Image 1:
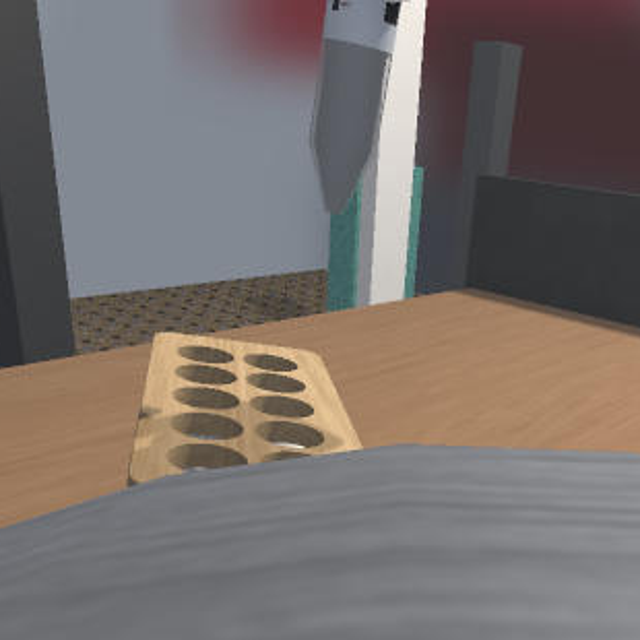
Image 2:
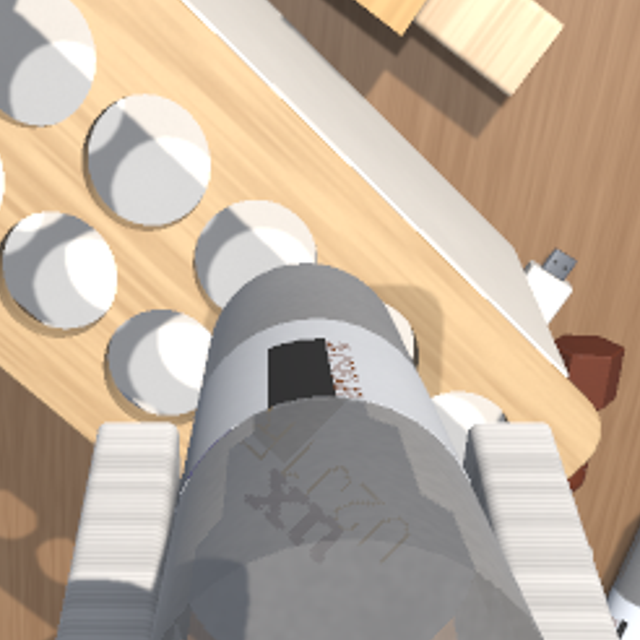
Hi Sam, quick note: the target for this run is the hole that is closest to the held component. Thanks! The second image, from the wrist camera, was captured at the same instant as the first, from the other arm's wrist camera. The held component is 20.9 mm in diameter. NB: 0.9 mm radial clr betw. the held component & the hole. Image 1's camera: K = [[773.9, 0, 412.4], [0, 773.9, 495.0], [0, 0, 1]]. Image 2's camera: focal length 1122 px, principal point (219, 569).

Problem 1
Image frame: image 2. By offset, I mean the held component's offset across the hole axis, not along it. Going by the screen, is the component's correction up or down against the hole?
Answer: The correction is down on the screen.
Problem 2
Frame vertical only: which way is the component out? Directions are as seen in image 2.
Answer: Toward the top
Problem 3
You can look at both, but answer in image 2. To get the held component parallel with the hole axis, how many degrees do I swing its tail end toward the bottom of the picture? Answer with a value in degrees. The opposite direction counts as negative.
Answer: 0
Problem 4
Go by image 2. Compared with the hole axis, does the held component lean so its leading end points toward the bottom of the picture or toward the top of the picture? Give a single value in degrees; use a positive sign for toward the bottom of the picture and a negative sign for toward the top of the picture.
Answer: 0
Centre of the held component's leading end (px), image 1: (332, 212)
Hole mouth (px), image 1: (282, 406)
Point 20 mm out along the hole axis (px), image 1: (289, 351)
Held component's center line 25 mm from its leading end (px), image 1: (345, 127)
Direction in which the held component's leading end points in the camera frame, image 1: [-0.20, 0.89, 0.41]
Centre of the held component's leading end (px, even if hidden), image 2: (299, 323)
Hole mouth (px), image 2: (255, 265)
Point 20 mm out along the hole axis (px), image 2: (254, 286)
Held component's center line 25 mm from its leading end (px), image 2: (305, 375)
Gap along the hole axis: 66.8 mm
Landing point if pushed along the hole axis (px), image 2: (289, 241)
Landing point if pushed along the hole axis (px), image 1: (303, 410)
